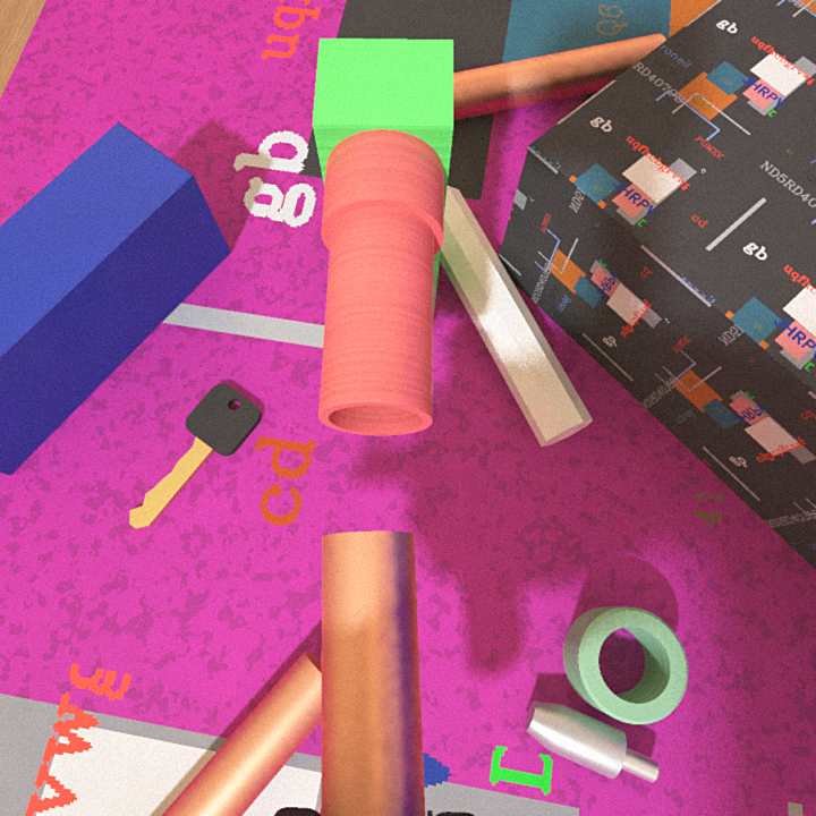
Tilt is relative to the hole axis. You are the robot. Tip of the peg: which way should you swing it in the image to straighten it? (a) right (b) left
a

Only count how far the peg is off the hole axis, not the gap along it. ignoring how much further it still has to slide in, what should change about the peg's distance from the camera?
make it farther
